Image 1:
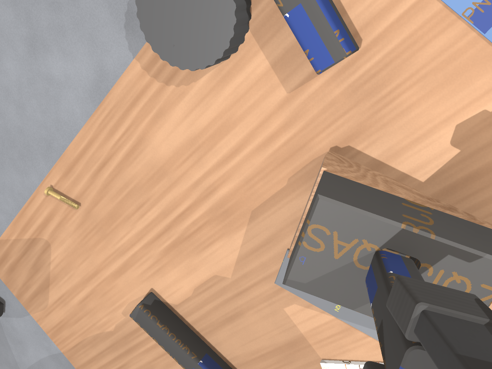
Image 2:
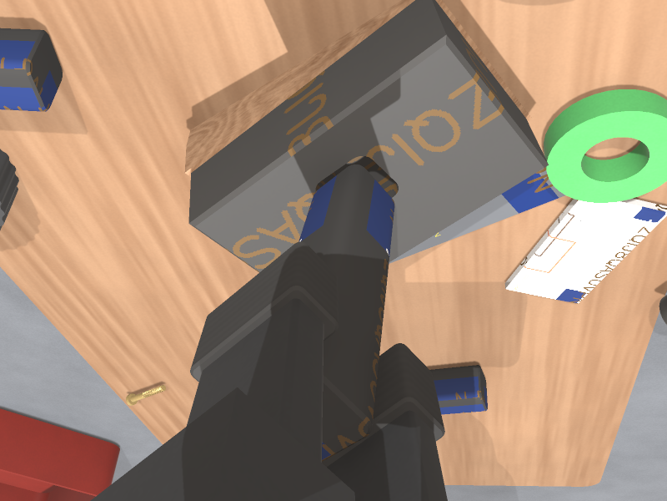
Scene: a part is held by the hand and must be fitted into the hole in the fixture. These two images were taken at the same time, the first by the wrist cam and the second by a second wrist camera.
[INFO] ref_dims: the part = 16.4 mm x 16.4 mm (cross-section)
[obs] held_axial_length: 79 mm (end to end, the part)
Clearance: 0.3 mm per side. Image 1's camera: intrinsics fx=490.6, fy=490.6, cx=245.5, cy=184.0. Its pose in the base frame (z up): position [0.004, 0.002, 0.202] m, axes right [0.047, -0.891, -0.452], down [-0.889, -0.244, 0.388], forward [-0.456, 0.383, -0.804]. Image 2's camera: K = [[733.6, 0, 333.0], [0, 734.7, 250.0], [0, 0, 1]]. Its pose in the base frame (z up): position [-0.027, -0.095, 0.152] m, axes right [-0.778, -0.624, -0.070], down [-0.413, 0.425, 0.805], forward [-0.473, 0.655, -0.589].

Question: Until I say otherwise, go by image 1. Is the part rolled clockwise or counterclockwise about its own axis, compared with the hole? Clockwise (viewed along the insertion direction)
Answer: Counterclockwise

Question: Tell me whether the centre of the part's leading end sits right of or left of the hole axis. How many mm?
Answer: Left, 1.7 mm

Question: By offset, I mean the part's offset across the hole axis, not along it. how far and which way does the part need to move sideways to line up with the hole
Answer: 1.7 mm right

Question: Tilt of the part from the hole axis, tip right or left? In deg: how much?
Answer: Left, 7 degrees

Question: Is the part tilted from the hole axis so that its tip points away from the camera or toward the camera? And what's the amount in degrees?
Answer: Away, 19 degrees

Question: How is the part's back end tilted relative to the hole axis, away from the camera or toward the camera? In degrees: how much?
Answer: Toward, 19 degrees
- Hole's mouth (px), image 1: (394, 269)
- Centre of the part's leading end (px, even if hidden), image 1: (389, 272)
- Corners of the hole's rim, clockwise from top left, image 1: (381, 246), (423, 261), (405, 291), (365, 276)
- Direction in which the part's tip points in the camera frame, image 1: [0.16, -0.17, 0.97]
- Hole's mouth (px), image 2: (357, 189)
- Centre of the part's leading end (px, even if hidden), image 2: (354, 201)
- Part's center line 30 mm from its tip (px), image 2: (340, 263)
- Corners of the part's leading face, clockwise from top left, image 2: (311, 196), (357, 161), (396, 205), (351, 237)
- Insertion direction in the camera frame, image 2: [-0.11, -0.71, 0.69]
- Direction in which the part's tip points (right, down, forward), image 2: [0.12, -0.50, 0.86]
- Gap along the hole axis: 2.8 mm
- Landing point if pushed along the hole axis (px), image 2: (352, 193)
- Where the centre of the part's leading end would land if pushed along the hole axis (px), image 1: (389, 268)
